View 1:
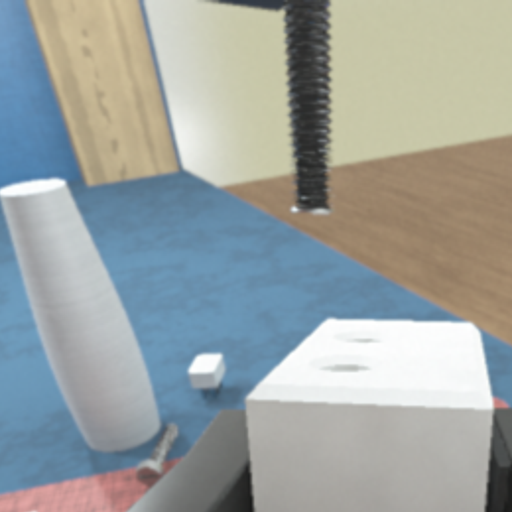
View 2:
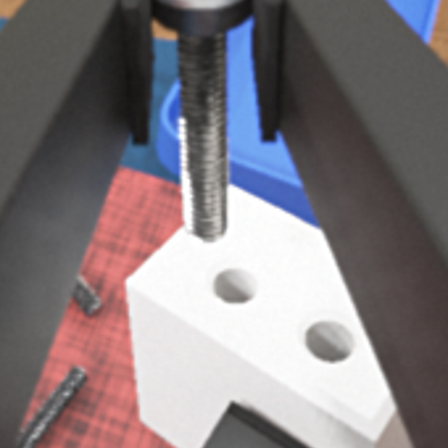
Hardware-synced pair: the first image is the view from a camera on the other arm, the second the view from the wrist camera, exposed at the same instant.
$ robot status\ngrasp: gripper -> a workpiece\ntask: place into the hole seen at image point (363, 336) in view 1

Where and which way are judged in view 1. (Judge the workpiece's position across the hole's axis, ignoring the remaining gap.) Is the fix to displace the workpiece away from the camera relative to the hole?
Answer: No
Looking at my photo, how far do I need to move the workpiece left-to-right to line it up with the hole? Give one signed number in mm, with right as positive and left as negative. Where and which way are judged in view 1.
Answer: +9.0 mm
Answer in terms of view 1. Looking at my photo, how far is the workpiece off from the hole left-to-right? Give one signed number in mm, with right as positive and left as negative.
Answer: -9.0 mm
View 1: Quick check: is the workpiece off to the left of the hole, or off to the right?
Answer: It's off to the left.
